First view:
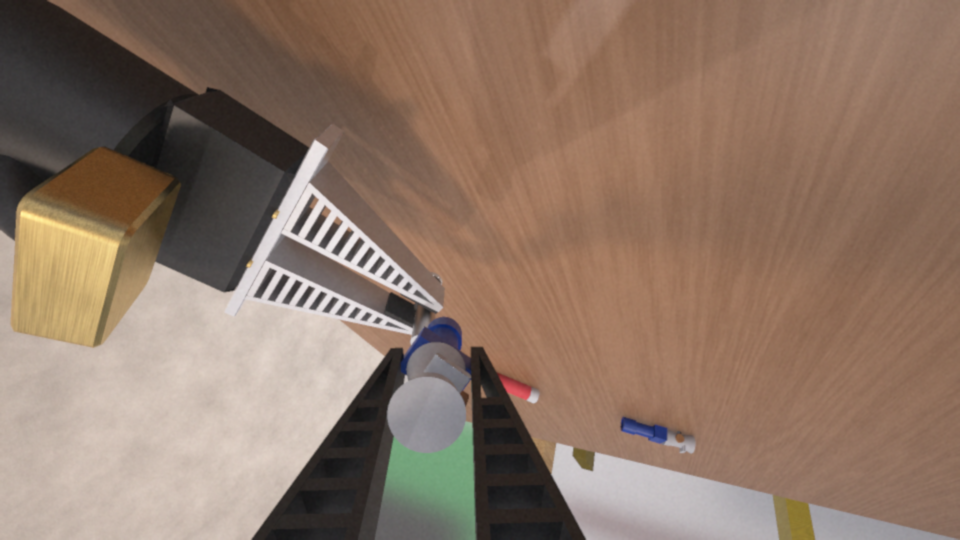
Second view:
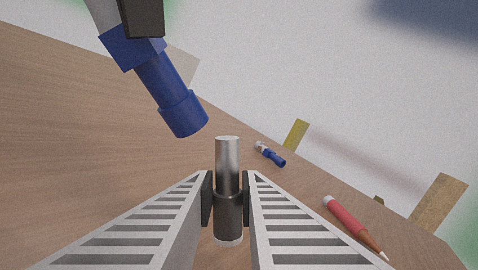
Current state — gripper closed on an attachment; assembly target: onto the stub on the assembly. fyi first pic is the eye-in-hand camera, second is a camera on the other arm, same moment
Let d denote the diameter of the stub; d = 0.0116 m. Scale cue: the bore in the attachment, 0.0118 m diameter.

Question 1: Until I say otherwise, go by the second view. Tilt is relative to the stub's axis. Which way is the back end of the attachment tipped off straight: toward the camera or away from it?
The back end is tipped toward the camera.
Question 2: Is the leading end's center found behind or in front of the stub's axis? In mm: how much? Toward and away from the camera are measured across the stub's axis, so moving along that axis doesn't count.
4.9 mm behind
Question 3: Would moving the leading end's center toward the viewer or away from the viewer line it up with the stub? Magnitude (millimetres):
4.9 mm toward
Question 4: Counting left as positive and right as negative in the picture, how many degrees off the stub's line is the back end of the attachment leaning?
27°
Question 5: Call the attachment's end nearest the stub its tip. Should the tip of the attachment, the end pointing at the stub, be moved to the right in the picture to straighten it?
No
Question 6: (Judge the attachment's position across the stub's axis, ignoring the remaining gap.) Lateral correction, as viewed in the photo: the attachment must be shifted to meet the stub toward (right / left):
Right
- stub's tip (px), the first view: [421, 342]
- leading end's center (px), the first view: [443, 334]
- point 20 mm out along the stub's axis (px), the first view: [416, 374]
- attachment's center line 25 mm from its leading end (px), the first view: [440, 350]
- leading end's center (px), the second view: [192, 126]
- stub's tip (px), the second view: [227, 137]
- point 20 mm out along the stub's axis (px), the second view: [226, 94]
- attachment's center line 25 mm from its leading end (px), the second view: [162, 80]
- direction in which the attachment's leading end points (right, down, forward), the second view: [0.43, 0.78, 0.46]
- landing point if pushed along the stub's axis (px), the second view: [192, 136]
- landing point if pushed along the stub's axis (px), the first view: [444, 327]
